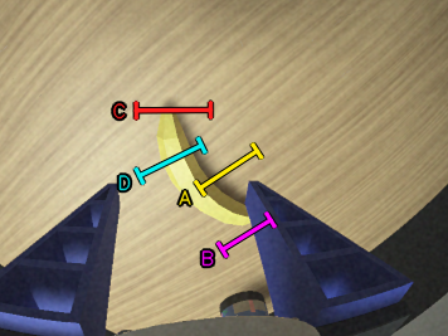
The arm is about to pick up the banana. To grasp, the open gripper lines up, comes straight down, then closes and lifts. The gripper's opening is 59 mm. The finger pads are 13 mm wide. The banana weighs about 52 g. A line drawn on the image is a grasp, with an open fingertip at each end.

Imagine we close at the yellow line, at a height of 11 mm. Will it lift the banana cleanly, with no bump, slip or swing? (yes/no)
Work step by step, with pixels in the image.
Open fingertips: (200, 188) and (257, 150)
Way in: a finger hits the banana at (196, 198).
Answer: no
